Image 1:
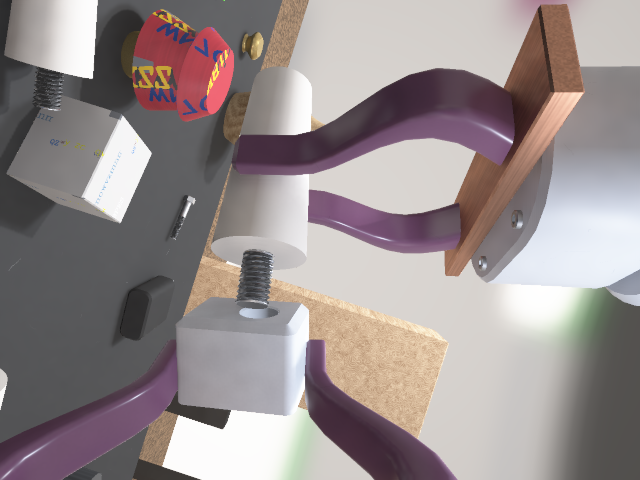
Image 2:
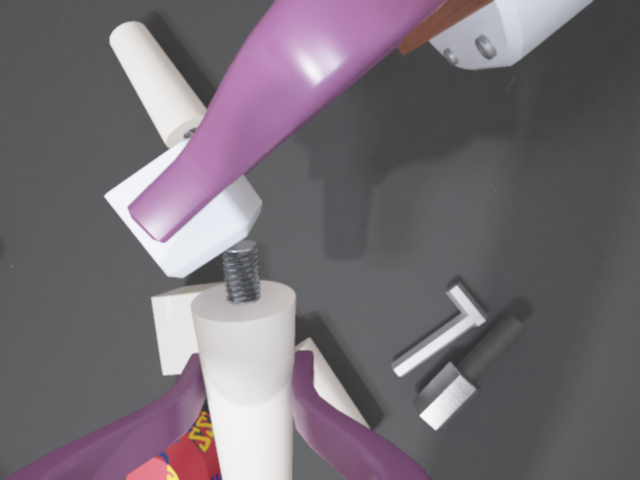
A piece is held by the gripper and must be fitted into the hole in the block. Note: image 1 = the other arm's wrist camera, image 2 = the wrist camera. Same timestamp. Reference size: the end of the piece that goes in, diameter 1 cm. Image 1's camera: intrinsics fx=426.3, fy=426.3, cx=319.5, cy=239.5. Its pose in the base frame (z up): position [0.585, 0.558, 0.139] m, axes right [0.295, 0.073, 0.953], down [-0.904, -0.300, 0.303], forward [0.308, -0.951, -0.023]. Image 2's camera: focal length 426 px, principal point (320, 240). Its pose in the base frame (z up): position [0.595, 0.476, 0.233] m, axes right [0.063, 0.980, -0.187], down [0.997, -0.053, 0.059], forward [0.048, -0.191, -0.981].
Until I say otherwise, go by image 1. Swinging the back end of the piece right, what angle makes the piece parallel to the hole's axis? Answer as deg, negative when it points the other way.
-8
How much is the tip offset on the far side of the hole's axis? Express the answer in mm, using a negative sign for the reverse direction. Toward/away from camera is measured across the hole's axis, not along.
-1.7
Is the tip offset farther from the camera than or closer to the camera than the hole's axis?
closer
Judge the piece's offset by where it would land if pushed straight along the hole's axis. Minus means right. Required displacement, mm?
-2.3 mm
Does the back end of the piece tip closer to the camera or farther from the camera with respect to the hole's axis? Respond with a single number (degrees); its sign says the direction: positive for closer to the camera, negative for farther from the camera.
-31
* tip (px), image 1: (251, 305)
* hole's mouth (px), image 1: (259, 311)
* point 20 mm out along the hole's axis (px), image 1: (259, 245)
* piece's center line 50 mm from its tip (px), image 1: (272, 160)
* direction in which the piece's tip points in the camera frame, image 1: [-0.08, 0.92, -0.38]
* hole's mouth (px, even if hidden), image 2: (226, 243)
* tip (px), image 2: (239, 244)
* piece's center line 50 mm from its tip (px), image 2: (252, 402)
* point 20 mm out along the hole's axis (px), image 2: (268, 301)
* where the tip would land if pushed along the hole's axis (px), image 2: (234, 237)
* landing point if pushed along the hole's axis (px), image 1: (251, 313)
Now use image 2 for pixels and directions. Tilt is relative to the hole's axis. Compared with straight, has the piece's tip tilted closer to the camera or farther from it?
Closer to the camera.
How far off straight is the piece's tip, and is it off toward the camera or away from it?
11°, toward the camera
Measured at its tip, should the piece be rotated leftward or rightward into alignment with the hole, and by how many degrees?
Leftward, 30°
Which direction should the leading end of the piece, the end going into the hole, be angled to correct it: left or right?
left
